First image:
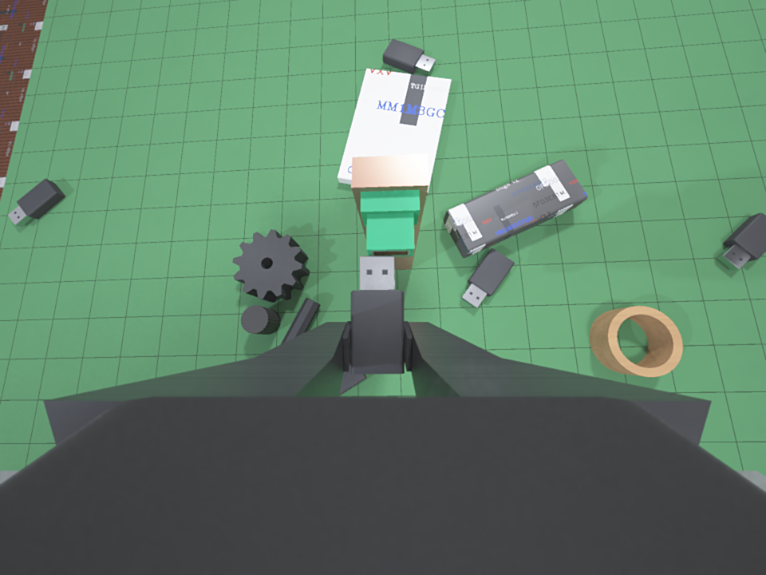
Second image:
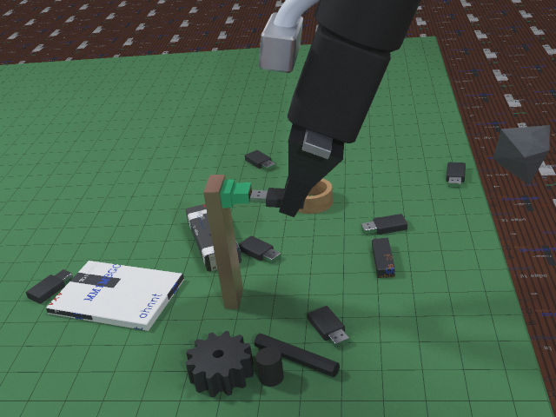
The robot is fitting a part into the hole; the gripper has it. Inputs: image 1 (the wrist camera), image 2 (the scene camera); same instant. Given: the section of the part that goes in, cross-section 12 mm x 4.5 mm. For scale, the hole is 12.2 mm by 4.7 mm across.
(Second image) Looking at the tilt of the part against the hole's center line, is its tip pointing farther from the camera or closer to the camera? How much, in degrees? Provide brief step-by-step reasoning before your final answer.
If it were straight, the part would be seen about 79° from end-on
It's seen about 82° from end-on
Its back end leans 82 - 79 = 3° farther from the camera, so its tip points closer to the camera
Answer: 3° closer

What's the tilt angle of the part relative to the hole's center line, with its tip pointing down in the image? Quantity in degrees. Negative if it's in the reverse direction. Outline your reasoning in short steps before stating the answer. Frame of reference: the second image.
Tip at (251,196)
20 mm back along its center line: (277,197)
If it were straight, that would be at (277,195)
The difference has a component of 2.4 px down in the image
At about 1.35 px/mm, that's 2.4 / 1.35 = 1.8 mm
Its back end leans asin(1.8 / 20) = 5° that way, so its tip points up in the image
Answer: -5

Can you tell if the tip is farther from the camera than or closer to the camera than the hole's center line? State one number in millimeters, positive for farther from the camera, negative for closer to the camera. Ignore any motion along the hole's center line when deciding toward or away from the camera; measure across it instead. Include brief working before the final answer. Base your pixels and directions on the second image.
The second image: tip at (251,196), hole at (250,192)
The first image: tip at (377,257), hole at (390,253)
Let g be the gap along the axis, d the offset away from the second image's camera, and s the offset downward in the second image
s ≈ 2.4 mm
In the second image it looks 0.6 mm out along the axis: 0.98 g + 0.19 d = 0.6
In the first image it looks -4.8 mm across the axis (right is positive): 0.86 d - 0.5 s = -4.8
Solving: g = 1.4 mm, d = -4.2 mm
Answer: -4.2
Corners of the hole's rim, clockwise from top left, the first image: (372,251), (408,250), (407,254), (373,255)
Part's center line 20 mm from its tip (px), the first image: (377,313)
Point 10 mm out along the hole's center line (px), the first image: (390,280)
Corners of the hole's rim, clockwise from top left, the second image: (251,186), (251,191), (249,199), (248,194)
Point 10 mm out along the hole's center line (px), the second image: (263,192)
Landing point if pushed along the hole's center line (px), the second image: (249,196)
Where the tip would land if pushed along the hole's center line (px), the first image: (377,253)
